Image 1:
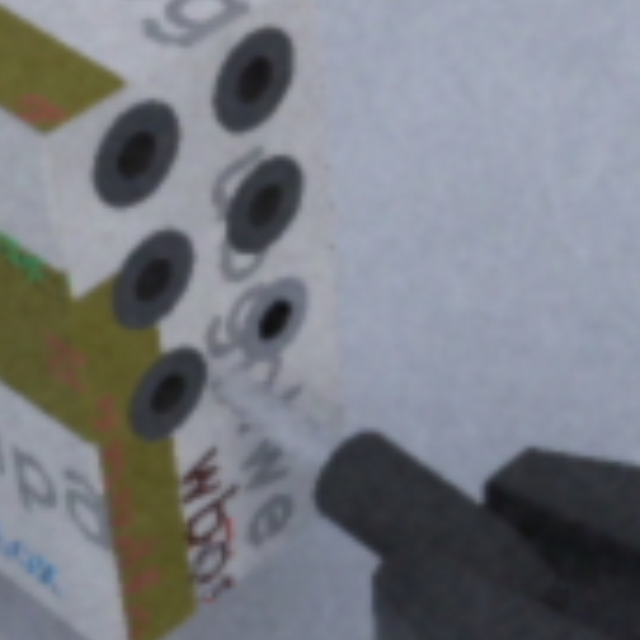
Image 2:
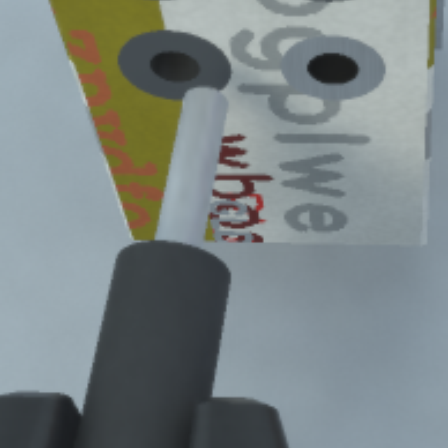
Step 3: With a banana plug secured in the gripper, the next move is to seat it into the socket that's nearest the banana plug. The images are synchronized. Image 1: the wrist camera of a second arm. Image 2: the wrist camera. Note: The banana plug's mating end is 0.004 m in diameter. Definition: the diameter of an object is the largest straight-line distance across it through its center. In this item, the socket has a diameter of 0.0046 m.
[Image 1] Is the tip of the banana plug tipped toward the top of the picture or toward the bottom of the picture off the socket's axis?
Up
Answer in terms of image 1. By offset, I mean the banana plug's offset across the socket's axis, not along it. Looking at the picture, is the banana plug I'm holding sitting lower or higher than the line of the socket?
higher
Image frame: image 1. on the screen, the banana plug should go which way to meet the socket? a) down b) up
a
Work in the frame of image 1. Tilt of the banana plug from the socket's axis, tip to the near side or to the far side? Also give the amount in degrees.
Far side, 2°
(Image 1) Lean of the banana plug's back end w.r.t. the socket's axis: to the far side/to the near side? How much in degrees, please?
Near side, 2°
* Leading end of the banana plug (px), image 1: (226, 383)
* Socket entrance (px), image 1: (167, 394)
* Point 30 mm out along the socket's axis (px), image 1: (388, 543)
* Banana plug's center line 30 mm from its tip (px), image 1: (440, 538)
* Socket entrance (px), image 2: (174, 66)
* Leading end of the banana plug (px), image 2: (207, 95)
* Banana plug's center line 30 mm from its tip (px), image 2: (147, 406)
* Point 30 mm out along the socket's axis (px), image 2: (132, 362)
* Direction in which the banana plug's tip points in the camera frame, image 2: [0.10, -0.83, 0.55]
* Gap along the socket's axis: 4.6 mm
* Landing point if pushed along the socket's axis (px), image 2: (212, 55)
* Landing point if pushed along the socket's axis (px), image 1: (193, 361)
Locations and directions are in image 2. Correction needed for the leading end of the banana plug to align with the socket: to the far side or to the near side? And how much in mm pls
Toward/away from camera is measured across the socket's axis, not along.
Far side, 2.5 mm
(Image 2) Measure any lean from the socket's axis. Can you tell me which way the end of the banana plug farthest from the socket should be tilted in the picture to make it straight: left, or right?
Right
